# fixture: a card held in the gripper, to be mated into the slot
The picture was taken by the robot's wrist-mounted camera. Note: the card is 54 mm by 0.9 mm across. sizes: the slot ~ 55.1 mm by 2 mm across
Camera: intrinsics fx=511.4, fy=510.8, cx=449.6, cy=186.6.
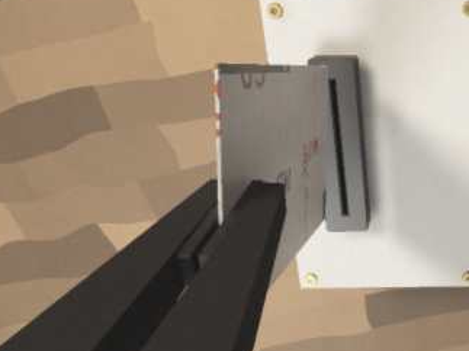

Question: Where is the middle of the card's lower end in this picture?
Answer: (325, 144)
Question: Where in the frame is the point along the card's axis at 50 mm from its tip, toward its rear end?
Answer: (280, 173)
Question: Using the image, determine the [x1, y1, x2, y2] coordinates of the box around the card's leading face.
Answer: [323, 69, 328, 214]
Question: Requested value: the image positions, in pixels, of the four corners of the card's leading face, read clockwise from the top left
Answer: (325, 69), (328, 70), (325, 214), (323, 214)
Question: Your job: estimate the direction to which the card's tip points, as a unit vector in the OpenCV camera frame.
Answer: [-0.01, -0.23, 0.97]
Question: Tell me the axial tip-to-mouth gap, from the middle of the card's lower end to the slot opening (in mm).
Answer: 17.0 mm
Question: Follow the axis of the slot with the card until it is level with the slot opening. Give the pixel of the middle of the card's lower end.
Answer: (335, 131)
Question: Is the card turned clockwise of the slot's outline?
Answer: Yes.
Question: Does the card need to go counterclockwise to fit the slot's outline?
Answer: Yes
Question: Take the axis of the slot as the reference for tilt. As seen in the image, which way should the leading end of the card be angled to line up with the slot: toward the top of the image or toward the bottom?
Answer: top
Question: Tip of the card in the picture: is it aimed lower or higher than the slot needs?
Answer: lower
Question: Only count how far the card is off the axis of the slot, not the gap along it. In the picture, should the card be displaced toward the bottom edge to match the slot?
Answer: Yes
